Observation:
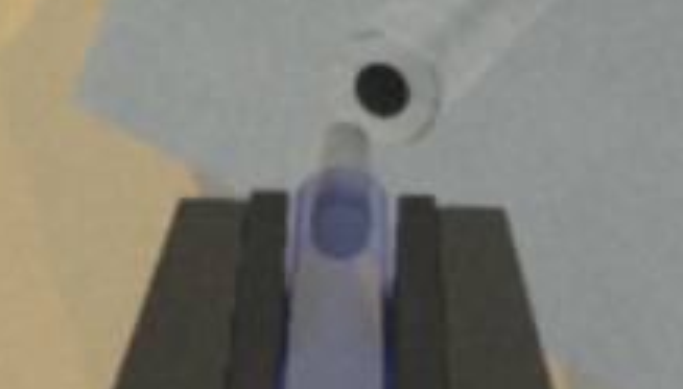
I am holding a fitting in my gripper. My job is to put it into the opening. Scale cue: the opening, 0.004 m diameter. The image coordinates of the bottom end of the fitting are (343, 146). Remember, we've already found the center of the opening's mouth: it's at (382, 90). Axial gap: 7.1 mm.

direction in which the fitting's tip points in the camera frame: [-0.10, -0.26, 0.96]
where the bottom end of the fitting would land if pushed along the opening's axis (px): (382, 108)
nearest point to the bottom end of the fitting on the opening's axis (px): (343, 127)

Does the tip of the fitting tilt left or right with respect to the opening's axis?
left

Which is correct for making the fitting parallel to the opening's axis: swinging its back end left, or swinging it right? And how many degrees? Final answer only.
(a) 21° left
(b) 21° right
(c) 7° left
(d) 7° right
a

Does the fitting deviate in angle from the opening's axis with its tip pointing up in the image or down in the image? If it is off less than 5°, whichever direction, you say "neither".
neither

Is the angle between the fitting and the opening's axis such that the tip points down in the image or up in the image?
up

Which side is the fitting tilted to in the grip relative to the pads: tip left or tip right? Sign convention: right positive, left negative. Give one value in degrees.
0

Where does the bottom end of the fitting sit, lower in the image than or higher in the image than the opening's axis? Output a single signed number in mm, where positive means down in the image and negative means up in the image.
+1.3

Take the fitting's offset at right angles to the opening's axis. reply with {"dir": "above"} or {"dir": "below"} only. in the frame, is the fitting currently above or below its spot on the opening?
{"dir": "below"}
